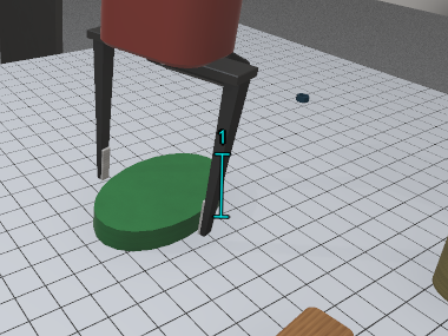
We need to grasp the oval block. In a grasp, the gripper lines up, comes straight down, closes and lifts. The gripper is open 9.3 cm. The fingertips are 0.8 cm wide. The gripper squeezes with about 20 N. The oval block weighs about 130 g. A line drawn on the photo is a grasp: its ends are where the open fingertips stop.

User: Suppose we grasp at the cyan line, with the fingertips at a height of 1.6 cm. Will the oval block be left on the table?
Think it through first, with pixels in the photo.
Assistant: Open fingertips: (220, 216) and (222, 154)
Way in: clear.
The fingers overlap it by 0.2 cm from their tips.
They meet a corner or a slope.
That's too steep for friction to hold.
Answer: Yes
